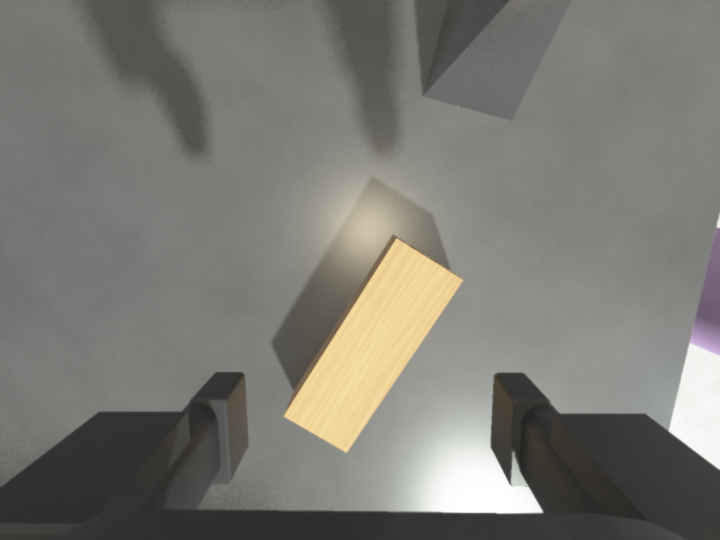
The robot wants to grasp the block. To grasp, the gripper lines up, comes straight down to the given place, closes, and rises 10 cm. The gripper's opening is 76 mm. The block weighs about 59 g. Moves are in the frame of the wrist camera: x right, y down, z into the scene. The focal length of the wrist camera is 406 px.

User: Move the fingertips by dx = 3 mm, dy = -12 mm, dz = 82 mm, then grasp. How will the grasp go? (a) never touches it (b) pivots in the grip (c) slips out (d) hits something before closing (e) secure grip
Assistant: e
